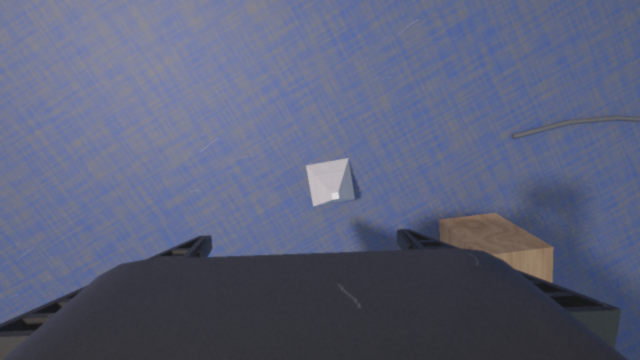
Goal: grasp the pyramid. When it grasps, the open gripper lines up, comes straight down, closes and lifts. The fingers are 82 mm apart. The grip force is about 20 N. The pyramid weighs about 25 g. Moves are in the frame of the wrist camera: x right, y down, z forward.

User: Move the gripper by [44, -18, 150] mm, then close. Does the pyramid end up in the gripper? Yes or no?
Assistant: Yes

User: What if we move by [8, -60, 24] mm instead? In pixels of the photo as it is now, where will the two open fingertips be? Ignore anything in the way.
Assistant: [242, 115] and [403, 112]

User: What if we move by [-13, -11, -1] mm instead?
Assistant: [180, 216] and [367, 210]
